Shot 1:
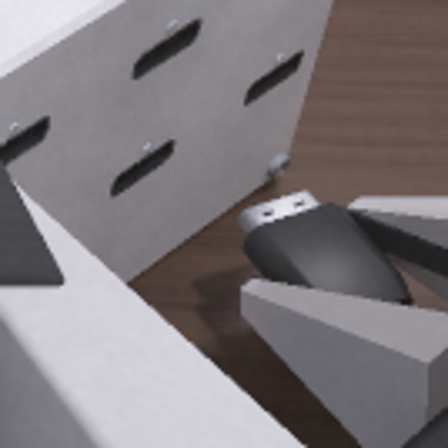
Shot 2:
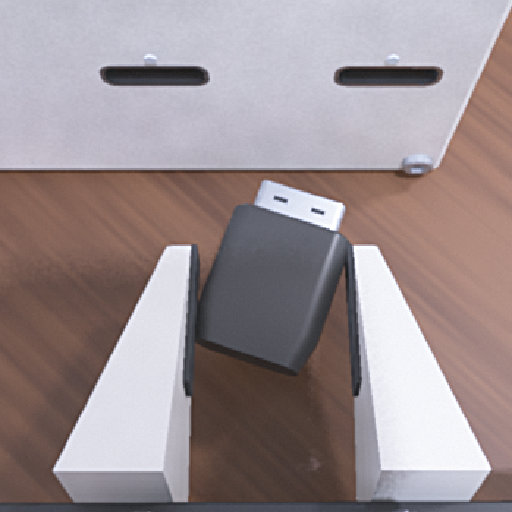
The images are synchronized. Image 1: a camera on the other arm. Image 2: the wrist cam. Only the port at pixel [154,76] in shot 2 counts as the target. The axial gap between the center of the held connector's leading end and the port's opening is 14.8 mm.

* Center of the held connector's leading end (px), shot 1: [273, 206]
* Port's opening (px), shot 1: [142, 167]
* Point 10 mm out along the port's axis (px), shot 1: [183, 196]
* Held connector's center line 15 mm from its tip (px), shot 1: [316, 257]
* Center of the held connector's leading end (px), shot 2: [303, 196]
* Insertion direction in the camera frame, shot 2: [0.00, -0.96, 0.29]
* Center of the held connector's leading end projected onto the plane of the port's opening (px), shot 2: [302, 124]
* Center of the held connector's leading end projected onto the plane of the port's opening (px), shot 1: [214, 166]
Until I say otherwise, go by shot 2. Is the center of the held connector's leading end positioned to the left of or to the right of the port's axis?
Right
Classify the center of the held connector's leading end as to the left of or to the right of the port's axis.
Right
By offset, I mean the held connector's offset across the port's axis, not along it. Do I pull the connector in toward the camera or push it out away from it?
Pull it in toward the camera, 15.3 mm.
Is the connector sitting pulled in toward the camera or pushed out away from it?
Pushed out away from the camera, 15.3 mm.
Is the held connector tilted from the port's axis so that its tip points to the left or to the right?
Right
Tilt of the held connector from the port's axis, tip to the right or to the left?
Right
